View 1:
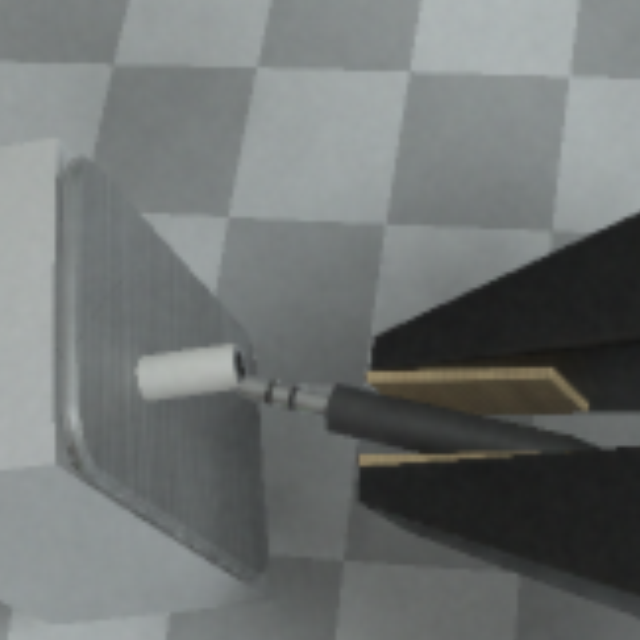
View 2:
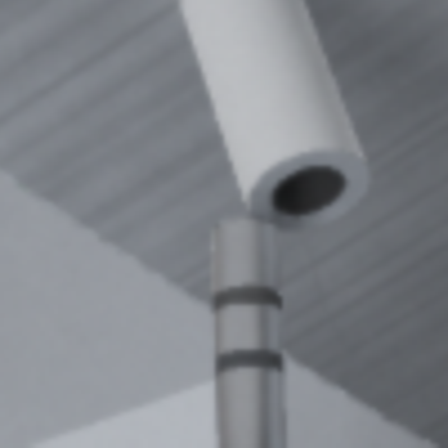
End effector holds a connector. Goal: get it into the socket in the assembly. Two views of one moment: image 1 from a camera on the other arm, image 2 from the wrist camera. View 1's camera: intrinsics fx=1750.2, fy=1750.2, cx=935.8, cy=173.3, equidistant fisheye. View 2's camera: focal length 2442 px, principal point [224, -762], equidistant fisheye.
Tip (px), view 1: [241, 385]
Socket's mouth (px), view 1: [239, 365]
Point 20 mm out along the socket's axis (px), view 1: [370, 346]
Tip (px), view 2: [244, 223]
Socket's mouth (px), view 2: [308, 190]
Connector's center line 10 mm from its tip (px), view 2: [250, 401]
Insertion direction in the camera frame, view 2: [-0.24, -0.46, 0.85]
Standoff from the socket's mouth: 0.6 mm
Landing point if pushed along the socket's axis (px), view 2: [241, 215]
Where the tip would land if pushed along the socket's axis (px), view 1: [238, 385]
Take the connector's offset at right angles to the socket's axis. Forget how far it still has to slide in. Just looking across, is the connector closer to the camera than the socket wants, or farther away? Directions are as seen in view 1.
closer
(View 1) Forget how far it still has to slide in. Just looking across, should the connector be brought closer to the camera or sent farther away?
farther away
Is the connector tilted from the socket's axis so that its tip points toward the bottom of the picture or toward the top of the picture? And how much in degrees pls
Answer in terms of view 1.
20 degrees up
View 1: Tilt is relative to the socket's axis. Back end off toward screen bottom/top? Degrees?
Toward screen bottom, 20°
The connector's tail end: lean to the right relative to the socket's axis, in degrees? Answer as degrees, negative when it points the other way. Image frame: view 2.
-15
